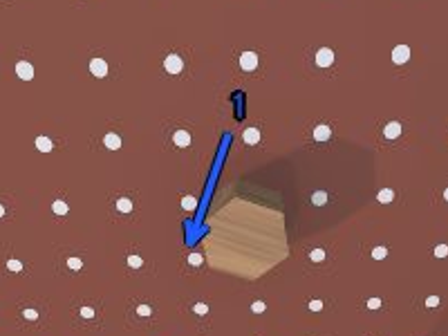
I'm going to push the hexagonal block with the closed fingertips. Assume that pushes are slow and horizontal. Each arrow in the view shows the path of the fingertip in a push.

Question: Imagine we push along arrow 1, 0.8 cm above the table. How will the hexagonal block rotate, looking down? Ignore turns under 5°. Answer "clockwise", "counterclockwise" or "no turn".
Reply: counterclockwise
